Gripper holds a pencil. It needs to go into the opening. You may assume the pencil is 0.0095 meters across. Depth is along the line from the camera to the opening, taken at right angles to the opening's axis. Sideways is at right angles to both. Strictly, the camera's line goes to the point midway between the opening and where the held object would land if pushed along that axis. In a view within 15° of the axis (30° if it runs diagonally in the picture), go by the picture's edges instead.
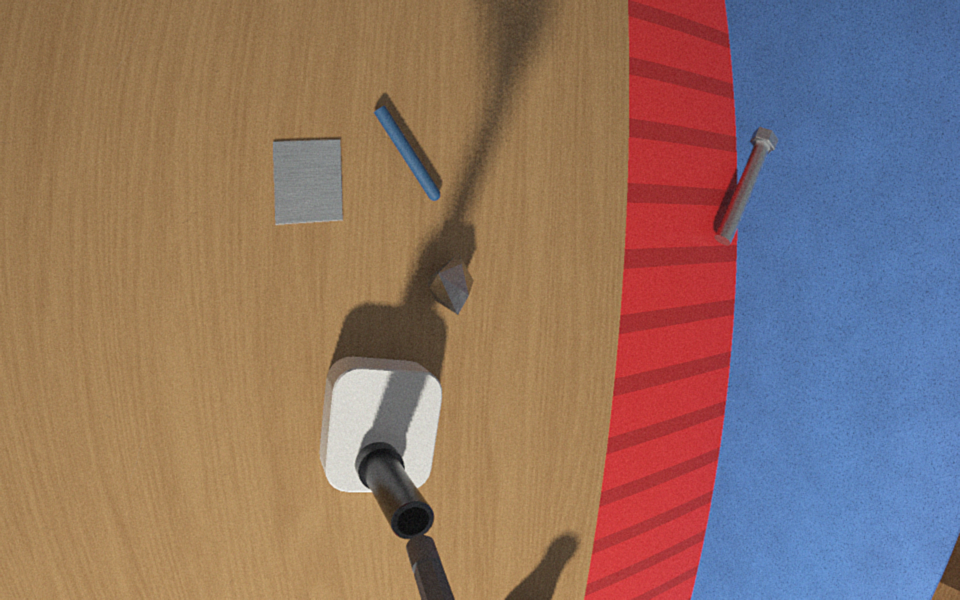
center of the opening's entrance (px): [413, 521]
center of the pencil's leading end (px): [419, 543]
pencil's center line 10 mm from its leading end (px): [426, 565]
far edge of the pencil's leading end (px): [423, 549]
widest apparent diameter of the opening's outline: 34 px
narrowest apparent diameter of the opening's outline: 27 px
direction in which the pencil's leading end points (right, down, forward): [-0.31, -0.36, 0.88]
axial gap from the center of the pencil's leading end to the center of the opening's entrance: 0.006 m
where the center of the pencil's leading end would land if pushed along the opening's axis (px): [413, 534]
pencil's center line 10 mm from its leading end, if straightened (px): [430, 559]
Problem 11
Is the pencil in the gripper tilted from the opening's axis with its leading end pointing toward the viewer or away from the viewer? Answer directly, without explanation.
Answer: toward
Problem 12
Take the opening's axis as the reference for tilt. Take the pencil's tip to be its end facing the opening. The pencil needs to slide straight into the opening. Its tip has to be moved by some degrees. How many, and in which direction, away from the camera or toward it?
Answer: 8.4 degrees, away from the camera.
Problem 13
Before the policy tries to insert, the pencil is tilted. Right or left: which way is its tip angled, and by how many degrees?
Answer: Right, 10.7 degrees
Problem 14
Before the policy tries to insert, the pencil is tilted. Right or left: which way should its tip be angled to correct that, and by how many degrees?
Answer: Left, 10.7 degrees
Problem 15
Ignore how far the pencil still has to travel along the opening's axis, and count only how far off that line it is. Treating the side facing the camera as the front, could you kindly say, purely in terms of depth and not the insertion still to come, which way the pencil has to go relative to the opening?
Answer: Toward the front
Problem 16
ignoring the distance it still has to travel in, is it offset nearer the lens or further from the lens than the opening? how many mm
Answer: further from the lens, 5 mm
